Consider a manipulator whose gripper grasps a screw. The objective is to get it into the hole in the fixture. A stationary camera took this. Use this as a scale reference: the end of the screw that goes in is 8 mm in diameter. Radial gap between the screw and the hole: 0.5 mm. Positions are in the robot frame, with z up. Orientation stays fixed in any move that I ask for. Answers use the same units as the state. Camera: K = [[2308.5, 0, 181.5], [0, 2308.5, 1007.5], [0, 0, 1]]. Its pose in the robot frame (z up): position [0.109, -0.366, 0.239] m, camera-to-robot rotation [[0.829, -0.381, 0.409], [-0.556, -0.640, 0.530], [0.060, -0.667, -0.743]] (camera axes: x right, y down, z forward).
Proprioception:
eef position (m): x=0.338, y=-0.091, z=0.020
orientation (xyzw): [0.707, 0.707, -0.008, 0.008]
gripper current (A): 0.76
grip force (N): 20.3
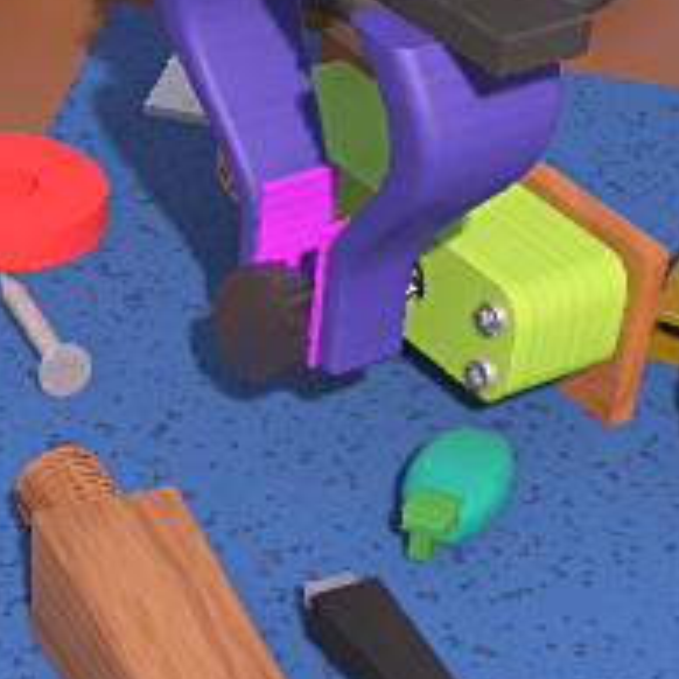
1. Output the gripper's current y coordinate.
-0.091 m
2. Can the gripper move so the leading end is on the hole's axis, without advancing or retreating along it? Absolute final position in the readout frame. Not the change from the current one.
x=0.338, y=-0.090, z=0.020
